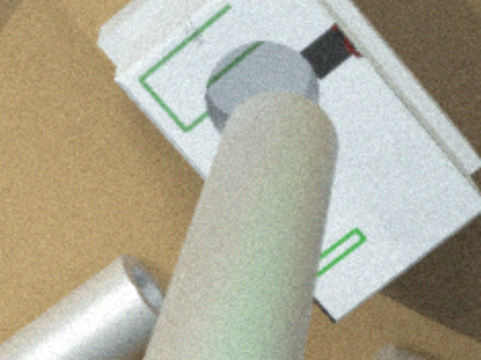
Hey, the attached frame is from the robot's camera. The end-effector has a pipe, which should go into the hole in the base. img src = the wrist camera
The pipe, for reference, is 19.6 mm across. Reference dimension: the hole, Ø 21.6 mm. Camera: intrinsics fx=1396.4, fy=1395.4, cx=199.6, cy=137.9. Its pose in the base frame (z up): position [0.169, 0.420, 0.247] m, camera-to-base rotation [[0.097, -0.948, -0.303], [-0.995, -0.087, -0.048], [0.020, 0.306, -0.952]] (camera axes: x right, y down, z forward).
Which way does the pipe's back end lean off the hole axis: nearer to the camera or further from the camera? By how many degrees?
further, 5 degrees

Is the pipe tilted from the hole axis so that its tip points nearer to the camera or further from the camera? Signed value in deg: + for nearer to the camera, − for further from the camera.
5

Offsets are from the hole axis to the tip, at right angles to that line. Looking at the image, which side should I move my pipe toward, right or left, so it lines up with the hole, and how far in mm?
Left, 1.2 mm

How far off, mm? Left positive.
-1.2 mm

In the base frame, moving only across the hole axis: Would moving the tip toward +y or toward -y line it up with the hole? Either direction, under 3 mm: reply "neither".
neither

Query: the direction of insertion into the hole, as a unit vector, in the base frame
[0.00, 0.00, -1.00]

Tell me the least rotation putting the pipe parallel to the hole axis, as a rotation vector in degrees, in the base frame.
[10, 9, 0]

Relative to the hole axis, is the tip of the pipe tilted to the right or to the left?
right

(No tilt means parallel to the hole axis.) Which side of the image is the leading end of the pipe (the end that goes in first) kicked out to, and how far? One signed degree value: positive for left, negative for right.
-12°
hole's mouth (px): [262, 96]
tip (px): [280, 144]
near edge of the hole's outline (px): [249, 42]
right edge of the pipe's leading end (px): [337, 136]
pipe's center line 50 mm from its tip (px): [238, 304]
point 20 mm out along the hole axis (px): [269, 128]
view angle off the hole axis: 17 degrees
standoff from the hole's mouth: 29.4 mm
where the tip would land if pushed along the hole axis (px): [268, 95]
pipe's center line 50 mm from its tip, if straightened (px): [308, 260]
